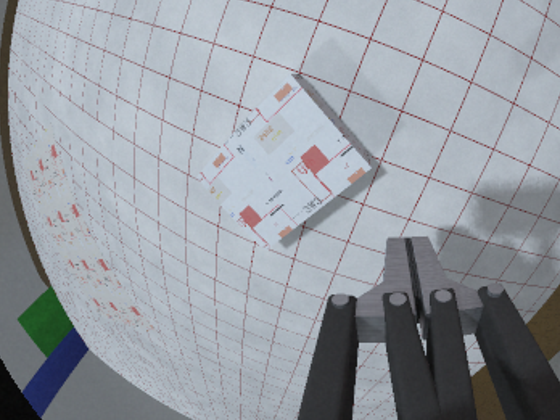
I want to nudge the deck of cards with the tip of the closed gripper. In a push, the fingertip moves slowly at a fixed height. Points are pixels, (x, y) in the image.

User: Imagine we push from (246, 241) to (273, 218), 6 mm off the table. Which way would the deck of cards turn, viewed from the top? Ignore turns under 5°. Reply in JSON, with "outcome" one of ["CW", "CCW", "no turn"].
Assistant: {"outcome": "CCW"}
